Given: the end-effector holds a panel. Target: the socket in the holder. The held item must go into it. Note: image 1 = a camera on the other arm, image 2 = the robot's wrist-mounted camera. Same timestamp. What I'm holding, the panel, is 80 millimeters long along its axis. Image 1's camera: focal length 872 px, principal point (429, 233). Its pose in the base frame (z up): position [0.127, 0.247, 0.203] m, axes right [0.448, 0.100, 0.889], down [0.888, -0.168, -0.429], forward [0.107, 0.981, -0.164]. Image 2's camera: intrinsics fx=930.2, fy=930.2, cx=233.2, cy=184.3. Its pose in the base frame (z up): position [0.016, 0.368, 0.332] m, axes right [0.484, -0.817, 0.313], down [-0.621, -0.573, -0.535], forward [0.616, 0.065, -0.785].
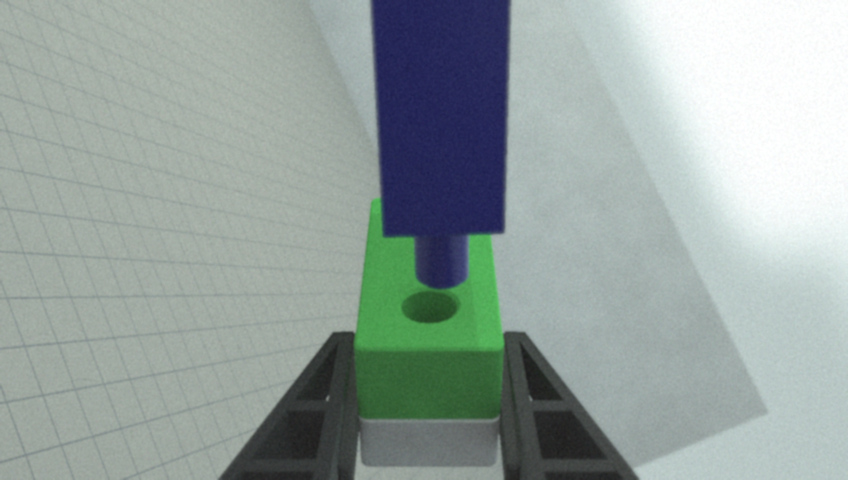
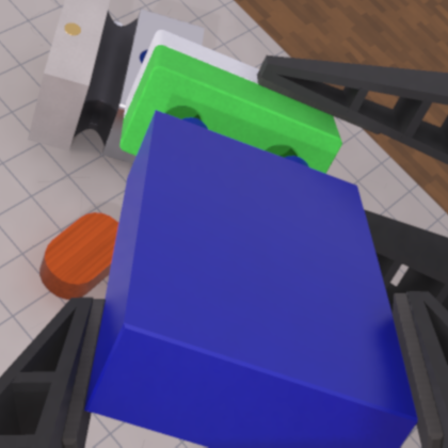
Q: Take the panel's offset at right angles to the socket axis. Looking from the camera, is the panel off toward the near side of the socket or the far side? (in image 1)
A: Near side
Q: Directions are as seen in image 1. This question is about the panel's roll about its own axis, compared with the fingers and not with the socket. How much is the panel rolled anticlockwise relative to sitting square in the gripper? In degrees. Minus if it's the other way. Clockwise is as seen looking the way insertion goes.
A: -24
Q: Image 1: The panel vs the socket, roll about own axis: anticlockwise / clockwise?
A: Anticlockwise
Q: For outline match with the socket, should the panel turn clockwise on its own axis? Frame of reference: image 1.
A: Yes
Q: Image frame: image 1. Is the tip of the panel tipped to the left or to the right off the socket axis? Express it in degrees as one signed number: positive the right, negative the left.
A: 1
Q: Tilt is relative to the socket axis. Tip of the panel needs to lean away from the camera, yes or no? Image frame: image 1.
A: Yes
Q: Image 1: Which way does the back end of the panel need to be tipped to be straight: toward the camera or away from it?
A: The back end needs to be tipped toward the camera.
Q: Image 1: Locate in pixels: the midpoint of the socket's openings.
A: (429, 262)
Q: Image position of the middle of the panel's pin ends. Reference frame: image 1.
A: (439, 237)
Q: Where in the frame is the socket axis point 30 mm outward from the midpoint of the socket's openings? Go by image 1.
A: (429, 90)
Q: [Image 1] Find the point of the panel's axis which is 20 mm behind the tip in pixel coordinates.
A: (437, 120)
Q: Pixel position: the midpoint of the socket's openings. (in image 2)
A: (231, 145)
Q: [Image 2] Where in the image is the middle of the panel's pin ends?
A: (241, 152)
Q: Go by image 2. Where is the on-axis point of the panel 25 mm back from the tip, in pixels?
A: (244, 212)
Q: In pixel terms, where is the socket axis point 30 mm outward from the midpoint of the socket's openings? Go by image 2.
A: (238, 214)
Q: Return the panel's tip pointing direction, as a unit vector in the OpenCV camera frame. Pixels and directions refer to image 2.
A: [-0.01, -0.48, 0.88]
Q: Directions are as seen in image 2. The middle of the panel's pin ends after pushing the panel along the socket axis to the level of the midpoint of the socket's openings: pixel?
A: (240, 141)
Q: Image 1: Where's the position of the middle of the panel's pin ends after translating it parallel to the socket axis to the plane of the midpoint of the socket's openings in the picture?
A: (438, 266)
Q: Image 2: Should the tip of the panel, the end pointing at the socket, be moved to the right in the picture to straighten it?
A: No
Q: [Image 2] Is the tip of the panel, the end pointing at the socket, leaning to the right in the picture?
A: Yes
